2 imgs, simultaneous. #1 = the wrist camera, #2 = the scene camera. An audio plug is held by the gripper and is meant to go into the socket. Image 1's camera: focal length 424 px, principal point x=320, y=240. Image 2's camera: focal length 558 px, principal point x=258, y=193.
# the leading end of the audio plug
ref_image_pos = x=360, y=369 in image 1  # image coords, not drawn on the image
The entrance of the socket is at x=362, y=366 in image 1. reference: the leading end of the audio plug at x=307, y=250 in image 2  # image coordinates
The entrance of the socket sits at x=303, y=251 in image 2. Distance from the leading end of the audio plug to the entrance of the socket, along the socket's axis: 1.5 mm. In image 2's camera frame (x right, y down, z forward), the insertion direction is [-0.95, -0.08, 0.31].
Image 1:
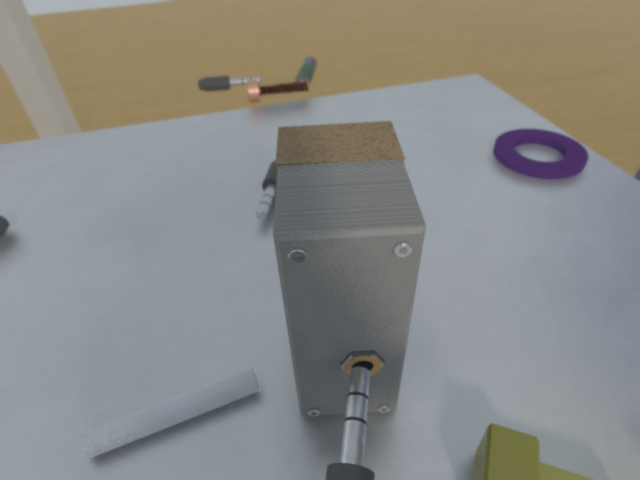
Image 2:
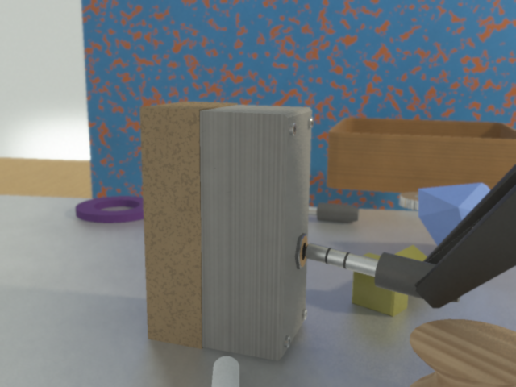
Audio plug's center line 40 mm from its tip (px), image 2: x=407, y=276
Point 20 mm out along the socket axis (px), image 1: x=370, y=428

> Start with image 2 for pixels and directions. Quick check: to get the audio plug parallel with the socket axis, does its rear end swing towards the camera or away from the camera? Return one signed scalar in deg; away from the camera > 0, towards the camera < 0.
9
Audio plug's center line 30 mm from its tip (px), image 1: x=350, y=471
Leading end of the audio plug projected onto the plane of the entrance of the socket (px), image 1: x=359, y=365

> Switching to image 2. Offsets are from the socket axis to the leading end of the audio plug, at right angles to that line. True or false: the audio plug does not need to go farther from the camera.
False

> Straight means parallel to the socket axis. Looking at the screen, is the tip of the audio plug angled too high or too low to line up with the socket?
Too high

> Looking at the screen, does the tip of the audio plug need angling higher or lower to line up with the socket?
Lower
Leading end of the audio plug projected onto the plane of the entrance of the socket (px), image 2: x=303, y=249
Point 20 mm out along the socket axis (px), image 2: x=354, y=257

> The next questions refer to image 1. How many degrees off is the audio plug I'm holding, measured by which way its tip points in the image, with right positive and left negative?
12°

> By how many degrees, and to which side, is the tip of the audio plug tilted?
12° to the right
